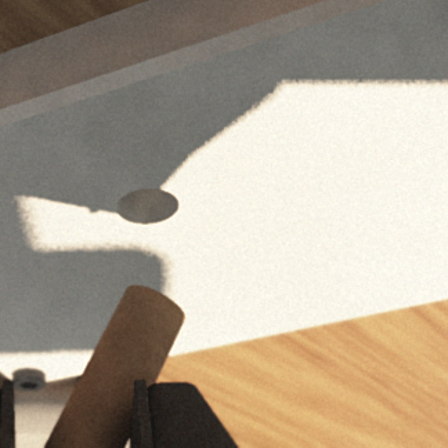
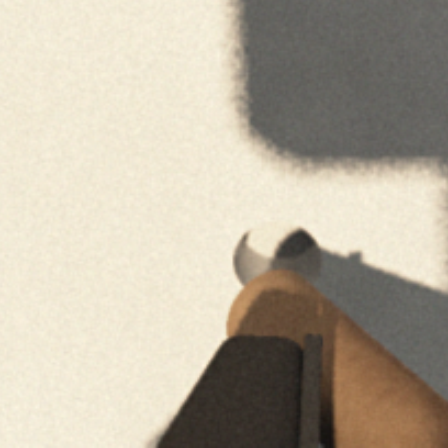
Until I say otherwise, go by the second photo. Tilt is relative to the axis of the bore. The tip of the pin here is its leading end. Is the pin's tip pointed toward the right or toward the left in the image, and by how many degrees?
Toward the left, 29°

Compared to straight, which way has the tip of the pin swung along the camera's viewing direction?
Away from the camera

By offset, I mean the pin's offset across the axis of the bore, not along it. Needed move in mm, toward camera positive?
-3 mm
